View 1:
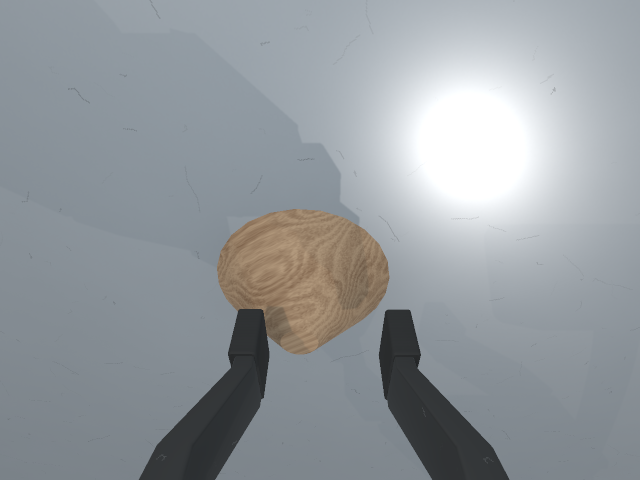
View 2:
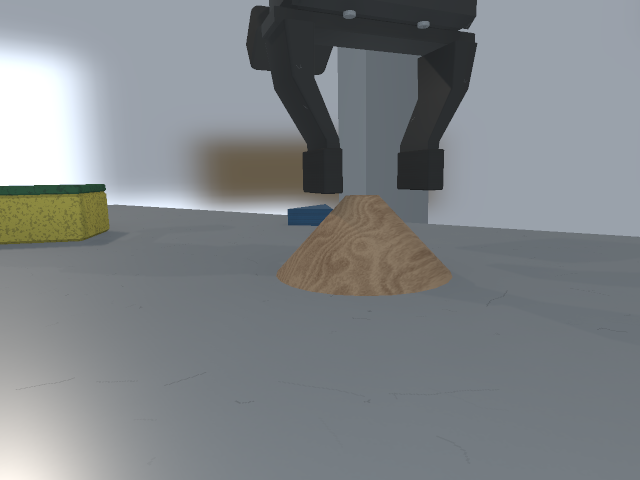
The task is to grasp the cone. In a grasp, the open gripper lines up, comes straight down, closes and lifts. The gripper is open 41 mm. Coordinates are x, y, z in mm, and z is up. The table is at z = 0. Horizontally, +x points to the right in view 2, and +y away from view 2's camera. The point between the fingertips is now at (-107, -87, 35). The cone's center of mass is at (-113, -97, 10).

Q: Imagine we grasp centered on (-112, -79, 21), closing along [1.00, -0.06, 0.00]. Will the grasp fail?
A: Yes
